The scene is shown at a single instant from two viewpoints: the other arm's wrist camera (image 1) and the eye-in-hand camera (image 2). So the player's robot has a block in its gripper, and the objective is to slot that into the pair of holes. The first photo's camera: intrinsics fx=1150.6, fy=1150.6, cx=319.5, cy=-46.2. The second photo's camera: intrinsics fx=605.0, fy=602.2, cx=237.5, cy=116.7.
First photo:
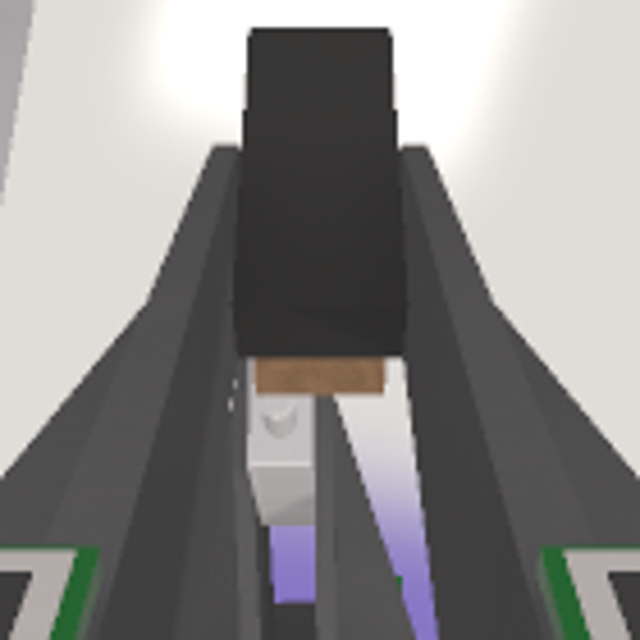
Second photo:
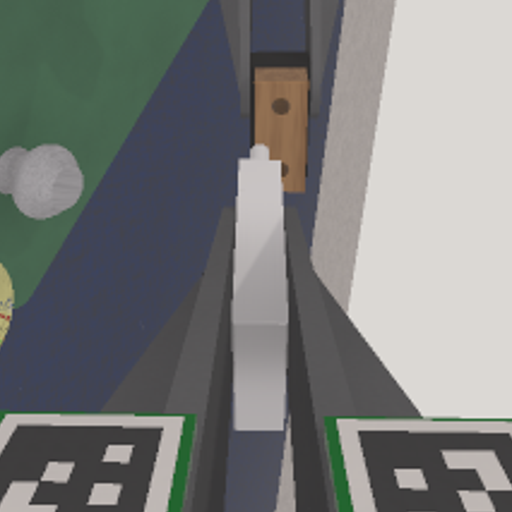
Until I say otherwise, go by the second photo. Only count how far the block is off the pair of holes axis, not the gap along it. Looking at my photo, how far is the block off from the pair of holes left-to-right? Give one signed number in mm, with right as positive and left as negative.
-6.0 mm
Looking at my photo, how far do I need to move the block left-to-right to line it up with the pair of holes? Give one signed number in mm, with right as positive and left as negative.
+6.0 mm
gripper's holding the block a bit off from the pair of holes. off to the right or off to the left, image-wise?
to the left
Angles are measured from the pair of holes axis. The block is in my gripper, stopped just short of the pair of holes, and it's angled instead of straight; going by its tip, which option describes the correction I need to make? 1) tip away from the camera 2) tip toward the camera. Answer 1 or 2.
1
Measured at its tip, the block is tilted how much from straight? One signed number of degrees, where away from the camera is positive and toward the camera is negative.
-10°
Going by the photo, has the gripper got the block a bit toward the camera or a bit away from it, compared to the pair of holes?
A bit away from the camera, 2.2 mm.
